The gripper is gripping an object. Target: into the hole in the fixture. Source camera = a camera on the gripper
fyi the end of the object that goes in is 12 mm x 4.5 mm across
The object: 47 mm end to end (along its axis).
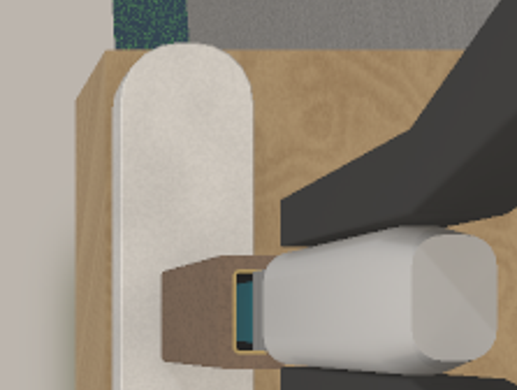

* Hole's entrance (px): (251, 311)
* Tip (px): (266, 311)
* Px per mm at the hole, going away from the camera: 6.3
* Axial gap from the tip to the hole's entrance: 6.5 mm
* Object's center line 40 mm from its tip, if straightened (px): (412, 300)
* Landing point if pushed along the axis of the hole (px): (250, 312)
